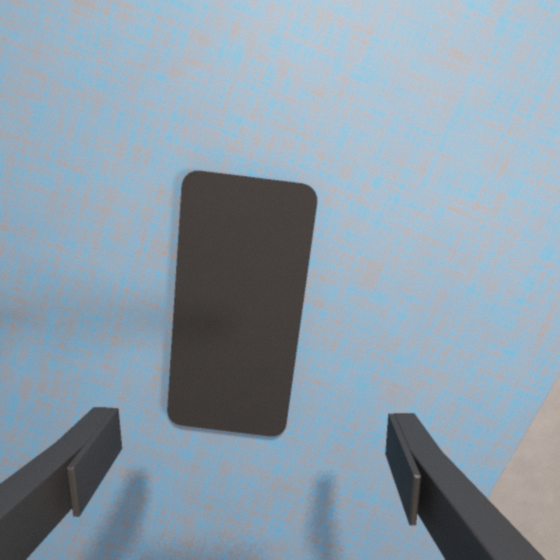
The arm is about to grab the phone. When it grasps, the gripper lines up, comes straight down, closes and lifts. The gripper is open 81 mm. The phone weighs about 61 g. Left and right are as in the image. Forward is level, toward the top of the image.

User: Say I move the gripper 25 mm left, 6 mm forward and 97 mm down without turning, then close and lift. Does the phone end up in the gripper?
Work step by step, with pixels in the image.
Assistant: Open fingertips: [145, 312] and [298, 314]
Their height above the table: 6 mm
Way in: a finger hits the phone at [299, 327].
Answer: No

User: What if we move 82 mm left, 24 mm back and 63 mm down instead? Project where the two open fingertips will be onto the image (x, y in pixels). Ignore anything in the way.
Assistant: [6, 394] and [177, 398]

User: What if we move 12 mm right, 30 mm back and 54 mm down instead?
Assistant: [201, 419] and [384, 423]

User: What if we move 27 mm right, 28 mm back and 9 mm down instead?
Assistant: [218, 487] and [456, 492]

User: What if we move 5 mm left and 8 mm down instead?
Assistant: [114, 413] and [363, 417]

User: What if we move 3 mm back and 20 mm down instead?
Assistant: [144, 403] and [373, 408]

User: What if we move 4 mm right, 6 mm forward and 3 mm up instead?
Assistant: [129, 416] and [403, 421]

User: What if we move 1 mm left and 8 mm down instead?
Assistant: [128, 413] and [377, 418]
